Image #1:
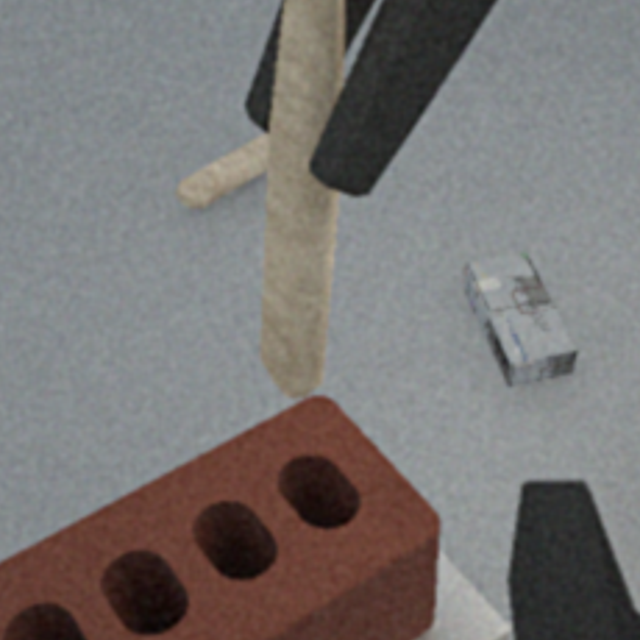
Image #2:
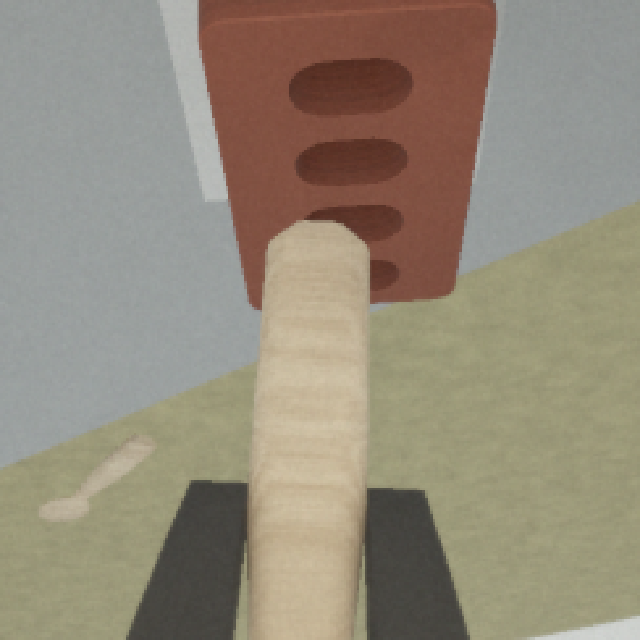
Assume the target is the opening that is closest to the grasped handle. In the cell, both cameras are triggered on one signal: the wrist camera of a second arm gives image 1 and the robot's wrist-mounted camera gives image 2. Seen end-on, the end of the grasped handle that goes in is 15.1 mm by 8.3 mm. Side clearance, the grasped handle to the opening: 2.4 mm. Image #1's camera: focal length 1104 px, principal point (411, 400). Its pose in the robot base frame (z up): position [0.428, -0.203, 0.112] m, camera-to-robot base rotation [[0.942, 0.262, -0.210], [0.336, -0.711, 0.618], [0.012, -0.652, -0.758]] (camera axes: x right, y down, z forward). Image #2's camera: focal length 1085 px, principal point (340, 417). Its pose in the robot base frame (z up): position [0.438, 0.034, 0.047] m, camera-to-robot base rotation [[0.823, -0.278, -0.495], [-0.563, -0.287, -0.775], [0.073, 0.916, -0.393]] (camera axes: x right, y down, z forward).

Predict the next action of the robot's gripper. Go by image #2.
Tilt the grasped handle's tail end 5° right and 12° farther from the camera, pivoting on its leading end. Turn it 4° counterclockwise, as seen from its tail end. Shift the grasped handle 7 mm right. Then push it straight in.
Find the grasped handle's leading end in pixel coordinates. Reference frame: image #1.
(290, 384)
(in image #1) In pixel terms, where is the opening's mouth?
(318, 491)
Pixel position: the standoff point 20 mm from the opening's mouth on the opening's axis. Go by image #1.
(313, 427)
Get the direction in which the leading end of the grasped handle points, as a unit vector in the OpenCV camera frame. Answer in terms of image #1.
[-0.12, 0.78, 0.61]
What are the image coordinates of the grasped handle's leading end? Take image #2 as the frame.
(319, 233)
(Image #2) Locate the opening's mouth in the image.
(350, 88)
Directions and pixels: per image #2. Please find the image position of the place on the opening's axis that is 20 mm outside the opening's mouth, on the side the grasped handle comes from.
(360, 193)
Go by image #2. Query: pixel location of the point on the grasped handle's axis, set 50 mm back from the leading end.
(305, 528)
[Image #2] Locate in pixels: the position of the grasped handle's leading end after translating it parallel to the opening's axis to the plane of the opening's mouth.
(308, 92)
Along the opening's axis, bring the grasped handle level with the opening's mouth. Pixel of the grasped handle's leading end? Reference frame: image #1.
(299, 470)
